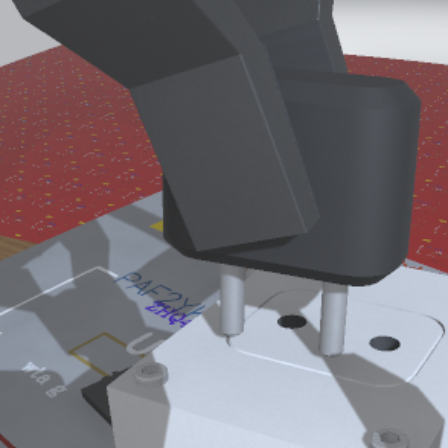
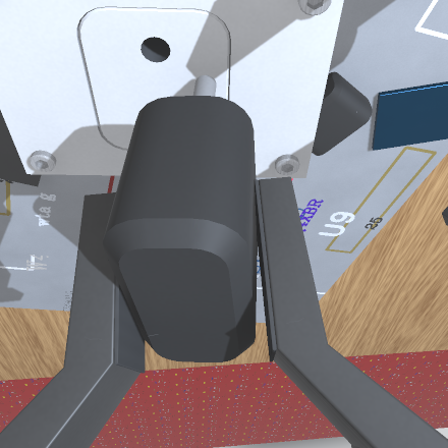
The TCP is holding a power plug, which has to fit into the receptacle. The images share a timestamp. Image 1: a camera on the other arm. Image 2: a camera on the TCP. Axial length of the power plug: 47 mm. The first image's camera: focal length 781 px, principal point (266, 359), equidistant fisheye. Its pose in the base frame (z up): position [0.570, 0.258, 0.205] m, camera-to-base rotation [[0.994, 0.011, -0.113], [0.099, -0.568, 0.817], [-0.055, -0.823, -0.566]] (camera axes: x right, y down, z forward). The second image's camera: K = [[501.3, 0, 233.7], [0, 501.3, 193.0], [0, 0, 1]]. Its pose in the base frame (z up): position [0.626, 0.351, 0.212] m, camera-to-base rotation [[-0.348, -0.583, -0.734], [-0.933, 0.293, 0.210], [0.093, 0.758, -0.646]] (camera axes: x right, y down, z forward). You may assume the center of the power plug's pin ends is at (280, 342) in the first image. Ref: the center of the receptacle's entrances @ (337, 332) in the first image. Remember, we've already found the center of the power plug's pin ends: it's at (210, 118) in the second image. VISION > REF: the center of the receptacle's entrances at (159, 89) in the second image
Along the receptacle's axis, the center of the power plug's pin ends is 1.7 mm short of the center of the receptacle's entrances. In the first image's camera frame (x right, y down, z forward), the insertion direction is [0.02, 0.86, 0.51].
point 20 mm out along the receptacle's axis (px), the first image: (340, 232)
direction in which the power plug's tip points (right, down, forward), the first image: [-0.03, 0.88, 0.47]
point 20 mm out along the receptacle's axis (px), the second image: (150, 157)
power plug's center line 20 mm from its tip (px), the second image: (202, 186)
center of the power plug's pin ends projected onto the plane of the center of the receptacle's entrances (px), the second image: (210, 113)
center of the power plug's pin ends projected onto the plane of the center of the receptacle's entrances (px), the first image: (280, 350)
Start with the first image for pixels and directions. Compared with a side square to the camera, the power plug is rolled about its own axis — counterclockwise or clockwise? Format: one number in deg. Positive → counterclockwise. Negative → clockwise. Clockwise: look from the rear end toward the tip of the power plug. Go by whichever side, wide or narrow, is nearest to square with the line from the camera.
-21
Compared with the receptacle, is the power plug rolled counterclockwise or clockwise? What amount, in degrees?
counterclockwise, 6 degrees
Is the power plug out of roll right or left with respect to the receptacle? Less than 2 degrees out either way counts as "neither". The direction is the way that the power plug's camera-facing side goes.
right
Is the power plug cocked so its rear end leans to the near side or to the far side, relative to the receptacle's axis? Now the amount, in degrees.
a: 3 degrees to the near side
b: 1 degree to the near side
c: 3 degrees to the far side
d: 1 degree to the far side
c
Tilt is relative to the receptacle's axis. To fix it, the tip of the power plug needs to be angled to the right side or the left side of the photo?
It needs to be angled to the right side.
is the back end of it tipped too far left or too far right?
right
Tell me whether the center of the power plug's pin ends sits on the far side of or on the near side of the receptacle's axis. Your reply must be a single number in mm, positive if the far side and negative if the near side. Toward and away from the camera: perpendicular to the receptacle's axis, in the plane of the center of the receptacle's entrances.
-7.0
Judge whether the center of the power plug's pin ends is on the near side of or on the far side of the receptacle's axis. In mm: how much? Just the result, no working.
near side, 7.0 mm
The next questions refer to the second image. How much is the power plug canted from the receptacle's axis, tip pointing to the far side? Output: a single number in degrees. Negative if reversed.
1
